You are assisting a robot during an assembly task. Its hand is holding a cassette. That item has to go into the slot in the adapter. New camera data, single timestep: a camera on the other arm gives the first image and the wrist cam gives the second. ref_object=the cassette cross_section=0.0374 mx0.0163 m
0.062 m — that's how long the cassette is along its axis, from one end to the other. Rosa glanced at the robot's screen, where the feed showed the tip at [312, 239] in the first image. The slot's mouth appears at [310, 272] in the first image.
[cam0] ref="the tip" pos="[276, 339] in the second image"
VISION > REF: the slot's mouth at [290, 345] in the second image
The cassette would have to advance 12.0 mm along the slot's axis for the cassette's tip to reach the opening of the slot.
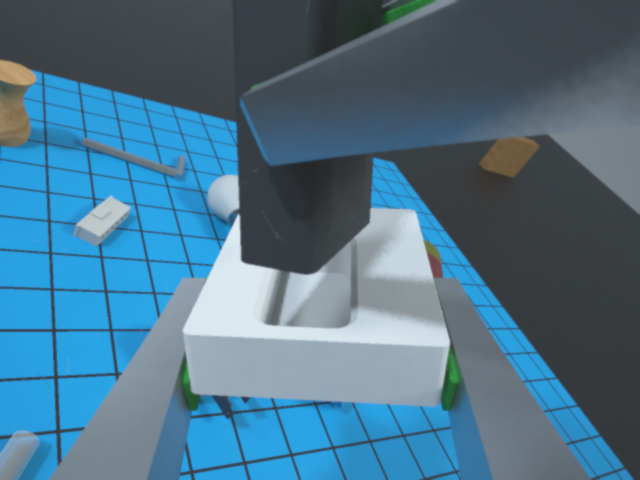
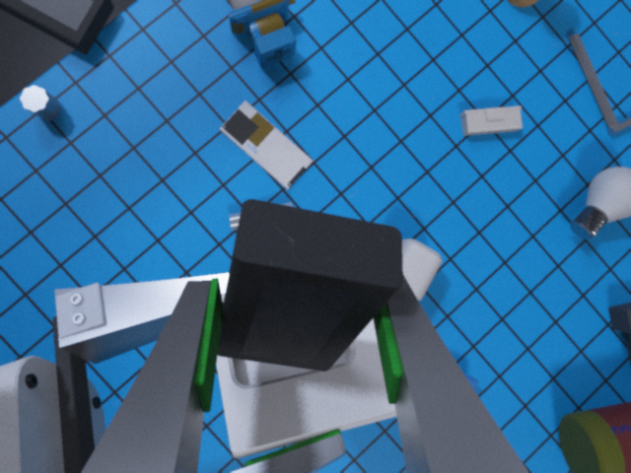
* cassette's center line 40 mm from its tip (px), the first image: [315, 45]

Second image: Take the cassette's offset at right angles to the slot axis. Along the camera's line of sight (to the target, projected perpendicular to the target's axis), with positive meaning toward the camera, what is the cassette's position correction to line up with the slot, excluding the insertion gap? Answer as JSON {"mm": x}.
{"mm": -2.8}

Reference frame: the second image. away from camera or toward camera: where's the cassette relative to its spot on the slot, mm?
toward camera, 2.8 mm
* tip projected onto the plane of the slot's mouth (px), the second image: [274, 350]
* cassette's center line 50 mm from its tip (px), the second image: [310, 267]
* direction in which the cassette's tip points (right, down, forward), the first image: [-0.02, 0.94, 0.34]

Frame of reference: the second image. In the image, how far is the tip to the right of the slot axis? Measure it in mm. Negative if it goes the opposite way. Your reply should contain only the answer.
-5.2

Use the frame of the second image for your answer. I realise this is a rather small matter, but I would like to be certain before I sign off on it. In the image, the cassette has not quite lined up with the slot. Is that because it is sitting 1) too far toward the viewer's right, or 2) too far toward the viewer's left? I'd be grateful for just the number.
2

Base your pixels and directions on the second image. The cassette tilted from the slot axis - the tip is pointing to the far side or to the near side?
near side

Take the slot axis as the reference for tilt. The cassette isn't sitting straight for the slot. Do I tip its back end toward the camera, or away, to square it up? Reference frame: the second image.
Toward
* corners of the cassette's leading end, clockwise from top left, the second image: [222, 307], [333, 325], [330, 372], [213, 355]
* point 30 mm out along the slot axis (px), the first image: [311, 152]
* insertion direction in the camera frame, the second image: [-0.10, 0.50, 0.86]
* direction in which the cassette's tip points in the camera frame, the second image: [-0.23, 0.51, 0.83]
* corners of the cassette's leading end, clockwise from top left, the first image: [236, 262], [312, 212], [372, 221], [312, 277]
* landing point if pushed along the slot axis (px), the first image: [312, 285]

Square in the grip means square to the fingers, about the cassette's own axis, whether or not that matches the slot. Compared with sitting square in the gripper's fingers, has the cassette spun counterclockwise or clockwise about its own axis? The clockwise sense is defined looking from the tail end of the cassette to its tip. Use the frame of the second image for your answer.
clockwise
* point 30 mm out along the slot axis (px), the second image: [297, 313]

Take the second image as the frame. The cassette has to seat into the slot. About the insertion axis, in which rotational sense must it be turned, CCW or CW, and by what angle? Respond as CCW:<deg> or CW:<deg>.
CCW:19

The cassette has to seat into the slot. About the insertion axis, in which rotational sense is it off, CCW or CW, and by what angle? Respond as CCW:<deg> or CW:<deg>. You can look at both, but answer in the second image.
CW:19

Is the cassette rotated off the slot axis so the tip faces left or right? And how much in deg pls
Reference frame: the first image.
left, 1°
